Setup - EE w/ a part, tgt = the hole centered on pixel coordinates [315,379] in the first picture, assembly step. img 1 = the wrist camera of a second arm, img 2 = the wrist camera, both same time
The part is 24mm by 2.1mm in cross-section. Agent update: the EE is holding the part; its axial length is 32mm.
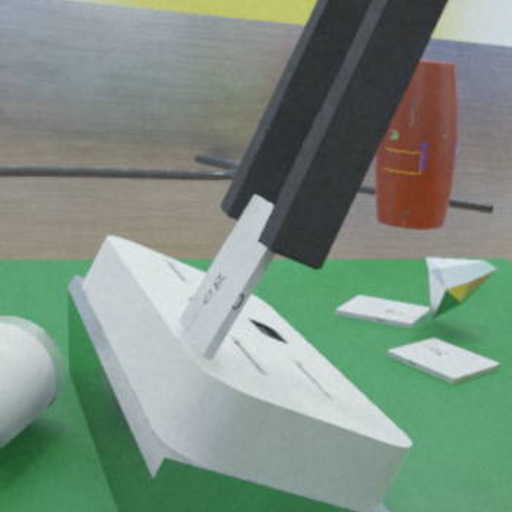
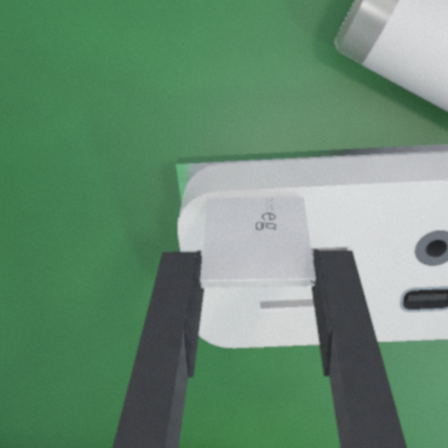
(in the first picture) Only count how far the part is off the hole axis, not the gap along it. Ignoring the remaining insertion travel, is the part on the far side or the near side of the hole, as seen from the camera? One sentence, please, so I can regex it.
It is on the near side.
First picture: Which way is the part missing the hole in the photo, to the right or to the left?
It's missing it to the left.
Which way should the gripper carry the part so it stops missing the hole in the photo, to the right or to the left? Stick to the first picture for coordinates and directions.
It should carry it to the right.
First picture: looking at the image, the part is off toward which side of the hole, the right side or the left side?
the left side
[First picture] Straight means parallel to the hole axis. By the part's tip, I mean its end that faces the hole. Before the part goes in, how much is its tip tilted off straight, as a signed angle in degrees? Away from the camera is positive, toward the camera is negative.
-2°
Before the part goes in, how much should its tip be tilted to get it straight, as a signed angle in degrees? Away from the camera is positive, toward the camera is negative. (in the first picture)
+2°
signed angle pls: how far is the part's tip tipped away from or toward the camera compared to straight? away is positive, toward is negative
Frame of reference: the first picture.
-2°
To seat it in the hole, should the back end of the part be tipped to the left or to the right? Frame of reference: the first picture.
left
